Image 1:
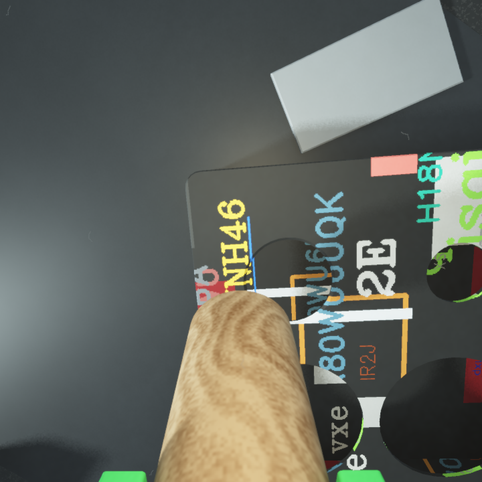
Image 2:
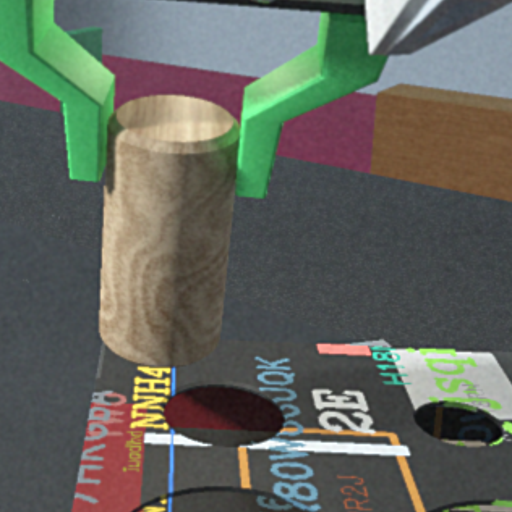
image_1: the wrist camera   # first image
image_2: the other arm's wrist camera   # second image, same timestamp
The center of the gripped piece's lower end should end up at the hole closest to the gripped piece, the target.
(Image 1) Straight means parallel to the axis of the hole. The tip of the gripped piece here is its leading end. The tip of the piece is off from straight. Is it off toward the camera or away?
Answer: toward

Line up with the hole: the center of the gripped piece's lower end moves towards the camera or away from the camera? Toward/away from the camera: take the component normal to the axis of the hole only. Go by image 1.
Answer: towards

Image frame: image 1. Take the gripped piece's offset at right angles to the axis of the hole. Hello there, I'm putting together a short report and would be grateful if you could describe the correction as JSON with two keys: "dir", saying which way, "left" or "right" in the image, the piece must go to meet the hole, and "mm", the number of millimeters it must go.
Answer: {"dir": "right", "mm": 17.9}

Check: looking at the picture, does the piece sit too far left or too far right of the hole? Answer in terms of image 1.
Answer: Too far left
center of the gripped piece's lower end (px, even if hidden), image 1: (240, 330)
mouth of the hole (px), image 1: (289, 282)
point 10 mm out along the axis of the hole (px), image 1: (291, 291)
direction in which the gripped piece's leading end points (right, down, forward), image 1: [0.00, -0.36, 0.93]
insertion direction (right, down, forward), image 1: [0.05, -0.20, 0.98]
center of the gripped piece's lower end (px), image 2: (159, 335)
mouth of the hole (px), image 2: (223, 411)
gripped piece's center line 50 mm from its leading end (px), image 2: (171, 161)
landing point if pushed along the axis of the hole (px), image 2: (157, 420)
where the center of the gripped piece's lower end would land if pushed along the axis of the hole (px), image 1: (243, 300)

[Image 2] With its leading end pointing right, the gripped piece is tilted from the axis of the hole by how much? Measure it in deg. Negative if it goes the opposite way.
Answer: -2
